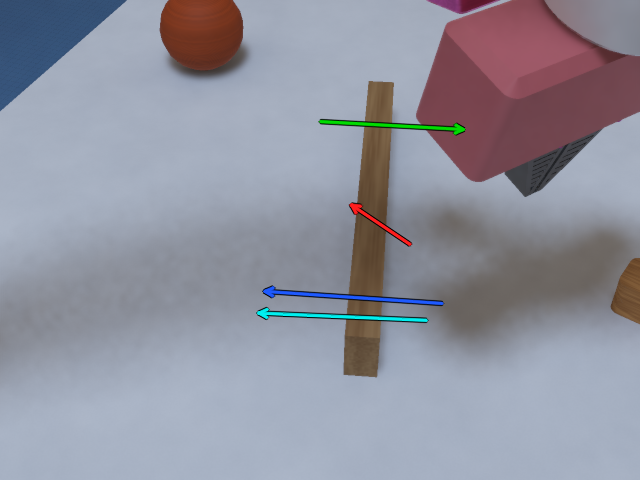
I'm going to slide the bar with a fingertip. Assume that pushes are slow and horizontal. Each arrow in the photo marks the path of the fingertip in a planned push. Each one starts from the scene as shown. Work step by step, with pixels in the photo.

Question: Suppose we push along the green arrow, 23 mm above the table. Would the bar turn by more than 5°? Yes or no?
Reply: Center of mass: [372, 207]
Path: [320, 121] to [463, 129]
Looking along the push, its line passes 76 mm left of the center of mass.
Pushing on the left turns it clockwise.
Answer: Yes

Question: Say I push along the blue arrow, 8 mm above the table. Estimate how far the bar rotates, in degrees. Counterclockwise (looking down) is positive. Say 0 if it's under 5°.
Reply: Center of mass: [372, 207]
Path: [441, 303] to [264, 291]
Looking along the push, its line passes 69 mm left of the center of mass.
Pushing on the left turns it clockwise.
Answer: -31
